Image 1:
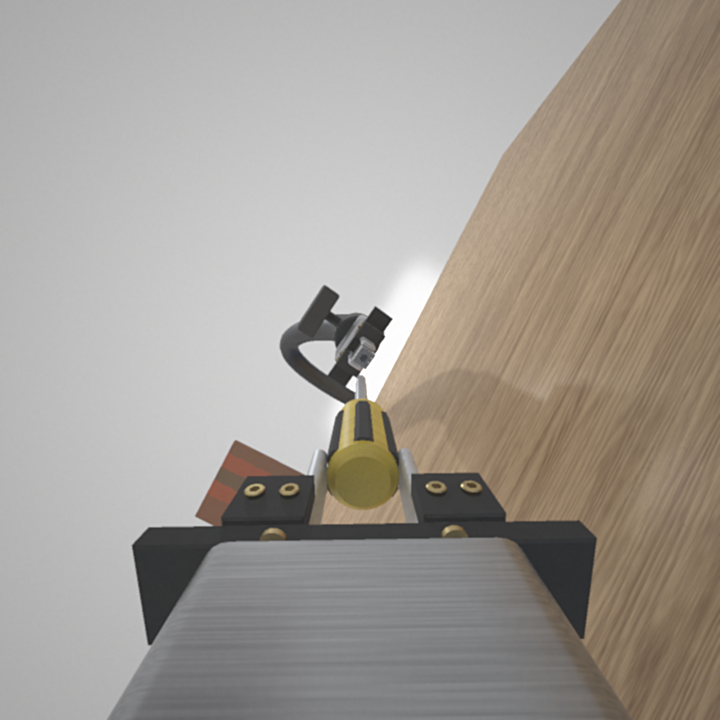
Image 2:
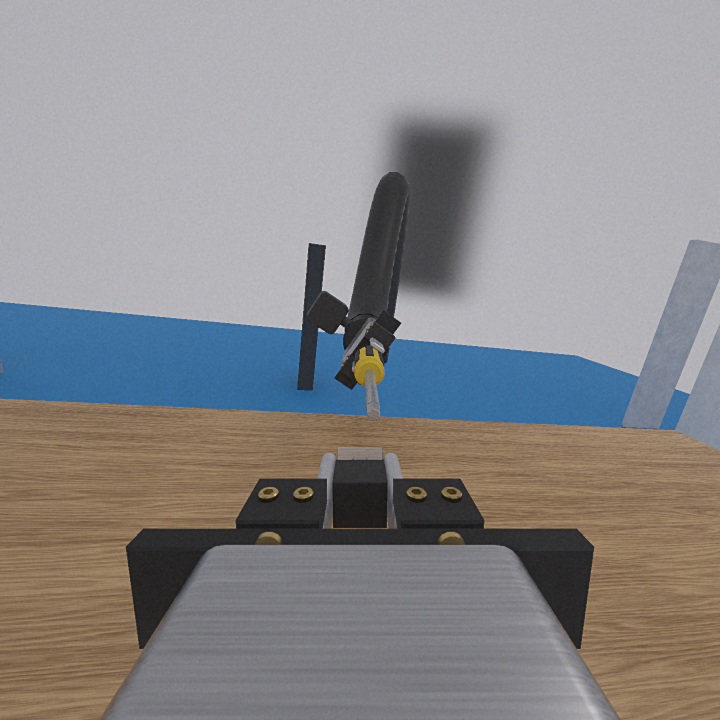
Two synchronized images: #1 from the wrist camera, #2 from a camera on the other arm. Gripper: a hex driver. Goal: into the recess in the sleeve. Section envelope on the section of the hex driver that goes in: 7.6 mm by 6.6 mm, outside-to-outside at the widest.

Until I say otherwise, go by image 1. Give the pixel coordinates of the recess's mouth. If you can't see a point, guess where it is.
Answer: (364, 358)

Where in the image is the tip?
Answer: (361, 379)

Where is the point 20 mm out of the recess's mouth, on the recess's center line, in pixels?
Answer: (365, 363)

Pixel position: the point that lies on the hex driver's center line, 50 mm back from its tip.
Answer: (361, 399)

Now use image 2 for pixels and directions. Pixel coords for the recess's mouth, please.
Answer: (360, 465)

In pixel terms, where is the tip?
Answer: (373, 415)

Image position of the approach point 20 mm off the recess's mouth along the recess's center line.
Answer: (360, 442)

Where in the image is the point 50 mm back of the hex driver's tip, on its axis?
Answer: (370, 386)

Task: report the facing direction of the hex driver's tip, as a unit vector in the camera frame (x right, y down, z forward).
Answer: [0.00, 0.22, -0.98]

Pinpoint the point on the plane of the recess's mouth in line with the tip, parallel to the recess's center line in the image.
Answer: (379, 462)

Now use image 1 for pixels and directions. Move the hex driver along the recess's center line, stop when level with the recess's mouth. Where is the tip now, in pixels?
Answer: (358, 364)

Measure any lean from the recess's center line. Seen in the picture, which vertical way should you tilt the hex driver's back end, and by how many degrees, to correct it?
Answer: Down, 2°

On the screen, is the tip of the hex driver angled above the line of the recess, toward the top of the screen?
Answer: No

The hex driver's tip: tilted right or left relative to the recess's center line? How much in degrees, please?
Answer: right, 3°

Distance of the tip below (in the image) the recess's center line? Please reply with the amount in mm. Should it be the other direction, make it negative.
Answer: 5.1

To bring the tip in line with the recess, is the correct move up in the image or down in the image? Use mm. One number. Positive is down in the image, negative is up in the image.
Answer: -5.1
